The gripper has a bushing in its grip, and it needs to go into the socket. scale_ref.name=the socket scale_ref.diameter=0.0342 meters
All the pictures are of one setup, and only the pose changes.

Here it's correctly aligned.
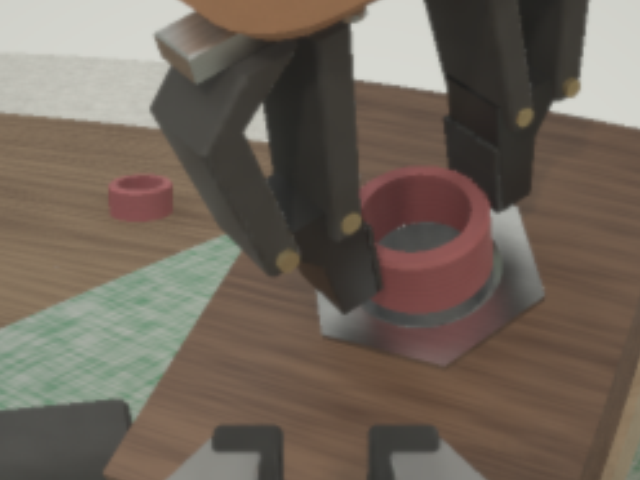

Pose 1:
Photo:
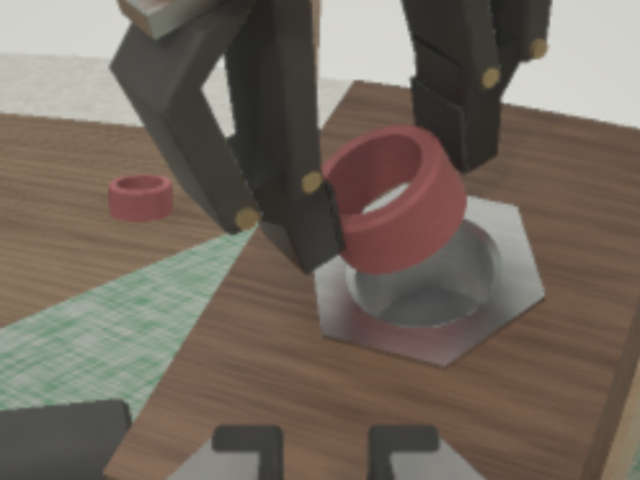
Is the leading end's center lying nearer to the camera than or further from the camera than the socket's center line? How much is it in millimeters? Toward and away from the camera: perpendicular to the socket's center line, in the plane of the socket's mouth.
further, 6.4 mm
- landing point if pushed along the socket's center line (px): (406, 250)
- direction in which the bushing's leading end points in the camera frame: [0.48, 0.51, 0.72]

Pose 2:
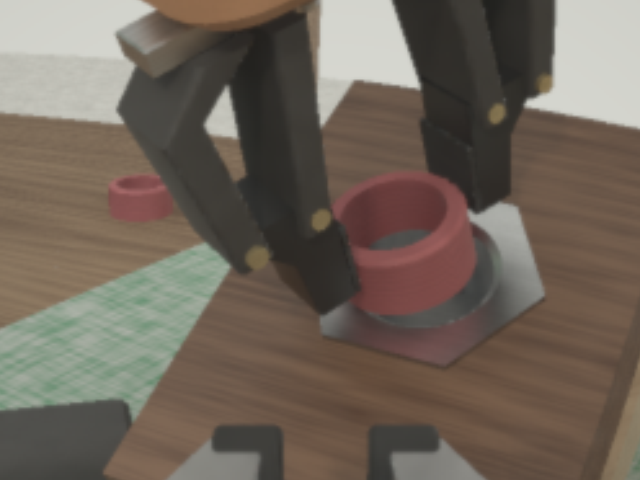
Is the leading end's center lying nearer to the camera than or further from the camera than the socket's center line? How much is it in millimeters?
nearer, 1.2 mm
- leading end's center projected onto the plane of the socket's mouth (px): (407, 272)
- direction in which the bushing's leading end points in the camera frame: [0.25, 0.61, 0.75]
